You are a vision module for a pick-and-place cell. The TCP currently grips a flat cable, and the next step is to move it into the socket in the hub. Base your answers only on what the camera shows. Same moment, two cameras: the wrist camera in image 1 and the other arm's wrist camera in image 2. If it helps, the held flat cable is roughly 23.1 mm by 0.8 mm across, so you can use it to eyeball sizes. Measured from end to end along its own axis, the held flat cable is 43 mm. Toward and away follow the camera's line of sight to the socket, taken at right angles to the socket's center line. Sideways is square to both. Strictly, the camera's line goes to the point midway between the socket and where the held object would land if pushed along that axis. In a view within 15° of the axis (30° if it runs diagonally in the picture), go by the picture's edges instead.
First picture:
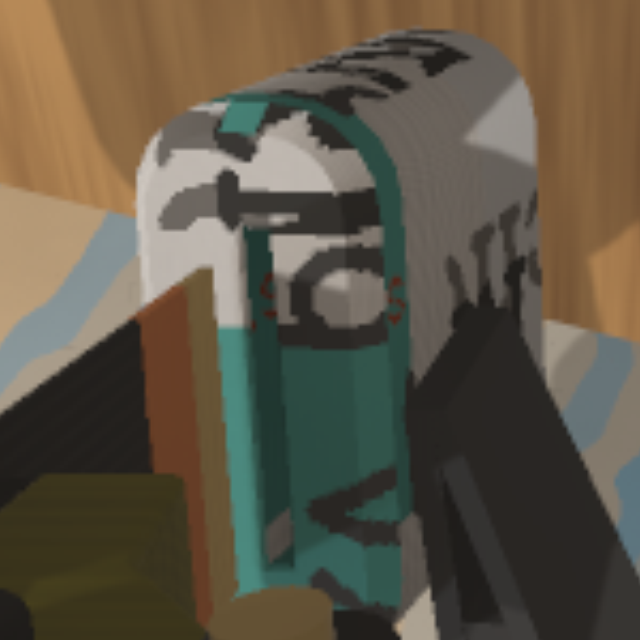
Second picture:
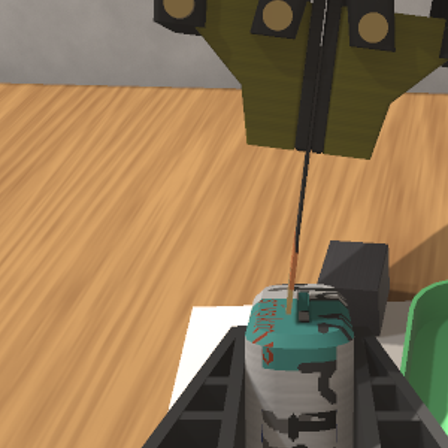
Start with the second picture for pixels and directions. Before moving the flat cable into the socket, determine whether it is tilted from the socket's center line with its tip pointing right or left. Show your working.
Tip at x=289, y=298
30 mm back along its center line: x=310, y=125
If it were straight, that would be at x=289, y=124
The difference has a component of 21.2 px right
At about 5.89 px/mm, that's 21.2 / 5.89 = 3.6 mm
Its back end leans asin(3.6 / 30) = 7° that way, so its tip points left
Answer: Left
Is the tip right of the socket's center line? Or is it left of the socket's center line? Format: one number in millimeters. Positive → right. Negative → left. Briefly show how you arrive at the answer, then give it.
Tip at x=289, y=298, socket at x=303, y=305
Gap along the axis ≈ 1.7 mm
Pushed straight in, it lands at x=289, y=307
Its miss has a component of 14.6 px left
Scale that way ≈ 5.74 px/mm
Offset = 14.6 / 5.74 = 2.5 mm
Answer: -2.5
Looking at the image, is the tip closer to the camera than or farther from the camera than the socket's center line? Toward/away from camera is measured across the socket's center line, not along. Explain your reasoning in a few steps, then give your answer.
The second picture: tip at x=289, y=298, socket at x=303, y=305
The first picture: tip at x=219, y=431, socket at x=267, y=401
Let g be the gap along the axis, d the offset away from the second picture's camera, and s the offset to the right in the second picture
s ≈ -2.6 mm
In the second picture it looks 1.3 mm out along the axis: 0.97 g + 0.23 d = 1.3
In the first picture it looks -0.3 mm across the axis (down is positive): -0.8 d + 0.6 s = -0.3
Solving: g = 1.7 mm, d = -1.6 mm
Answer: Closer
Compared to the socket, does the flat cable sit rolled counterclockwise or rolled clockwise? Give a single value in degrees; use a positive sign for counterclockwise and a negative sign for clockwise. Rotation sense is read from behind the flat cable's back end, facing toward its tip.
0
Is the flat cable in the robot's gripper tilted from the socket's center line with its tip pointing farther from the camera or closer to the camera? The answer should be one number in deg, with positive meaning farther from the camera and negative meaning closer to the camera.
0
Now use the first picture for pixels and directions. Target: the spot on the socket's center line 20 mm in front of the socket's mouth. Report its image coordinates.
x=85, y=537
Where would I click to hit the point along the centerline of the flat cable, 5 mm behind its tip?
x=187, y=463
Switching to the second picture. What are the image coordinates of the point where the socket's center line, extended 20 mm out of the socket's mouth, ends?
x=304, y=192
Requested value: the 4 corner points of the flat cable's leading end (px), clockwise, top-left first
x=288, y=283, x=292, y=284, x=290, y=314, x=285, y=313
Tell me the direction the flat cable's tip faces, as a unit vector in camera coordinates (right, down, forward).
[-0.12, 0.99, 0.10]
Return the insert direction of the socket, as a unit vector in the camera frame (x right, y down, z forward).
[0.00, 1.00, 0.10]
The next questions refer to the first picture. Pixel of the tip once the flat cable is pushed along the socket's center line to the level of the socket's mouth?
x=233, y=421
